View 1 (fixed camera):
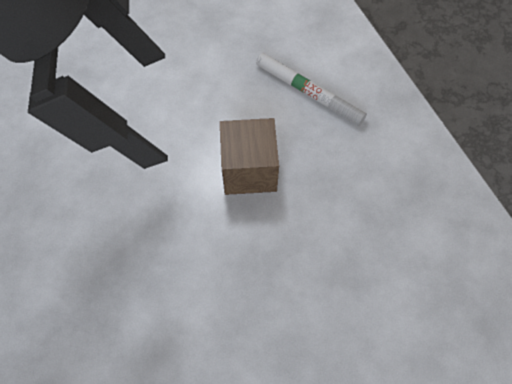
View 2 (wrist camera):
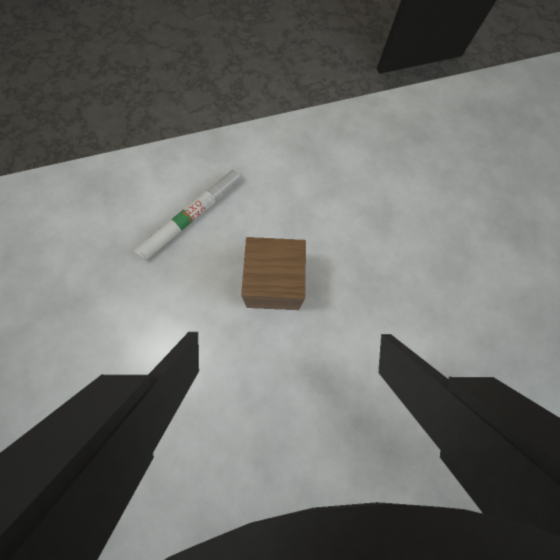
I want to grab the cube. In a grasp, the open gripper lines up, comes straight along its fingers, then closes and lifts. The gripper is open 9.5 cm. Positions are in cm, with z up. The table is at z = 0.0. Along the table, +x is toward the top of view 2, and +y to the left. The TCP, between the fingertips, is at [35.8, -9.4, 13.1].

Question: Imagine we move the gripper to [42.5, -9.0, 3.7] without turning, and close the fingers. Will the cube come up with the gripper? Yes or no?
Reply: Yes
